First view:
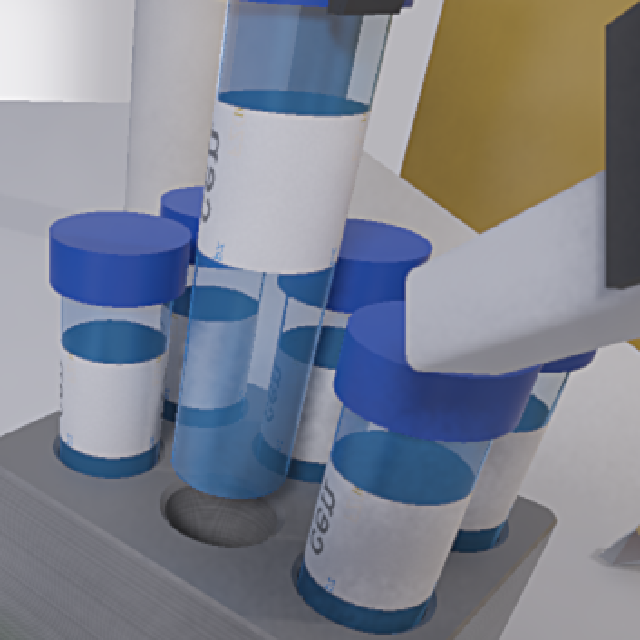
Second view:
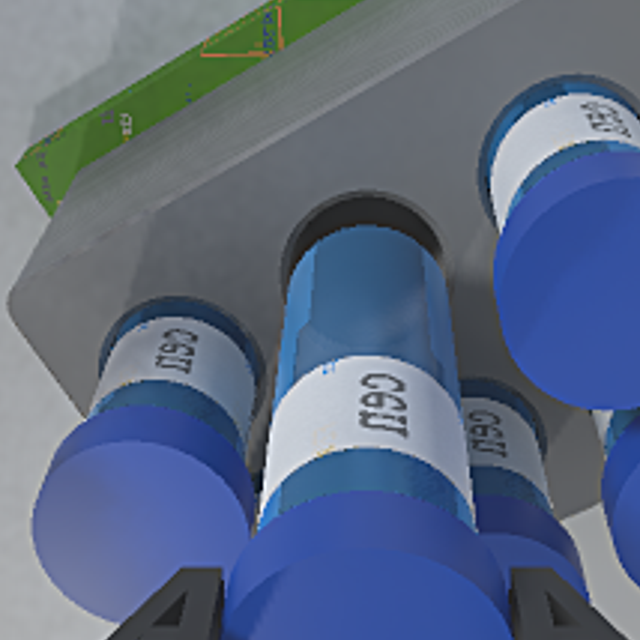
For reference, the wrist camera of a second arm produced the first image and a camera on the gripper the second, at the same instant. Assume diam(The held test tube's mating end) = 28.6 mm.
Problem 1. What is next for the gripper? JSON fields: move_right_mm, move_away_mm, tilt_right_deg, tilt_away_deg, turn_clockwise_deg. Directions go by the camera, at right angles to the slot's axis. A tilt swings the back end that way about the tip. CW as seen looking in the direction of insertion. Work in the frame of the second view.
{"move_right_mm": 0.0, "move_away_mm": 0.0, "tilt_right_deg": 0, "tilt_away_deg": -1, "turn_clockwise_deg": 0}
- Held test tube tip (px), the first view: (228, 468)
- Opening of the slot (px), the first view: (221, 508)
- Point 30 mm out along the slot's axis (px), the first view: (238, 405)
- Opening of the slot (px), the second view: (367, 278)
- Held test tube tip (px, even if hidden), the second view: (367, 303)
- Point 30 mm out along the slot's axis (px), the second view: (367, 343)
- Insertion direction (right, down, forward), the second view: [0.00, -0.58, 0.81]
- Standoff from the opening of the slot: 12.1 mm
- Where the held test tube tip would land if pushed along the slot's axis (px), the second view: (367, 278)
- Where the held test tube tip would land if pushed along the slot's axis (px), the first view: (221, 508)
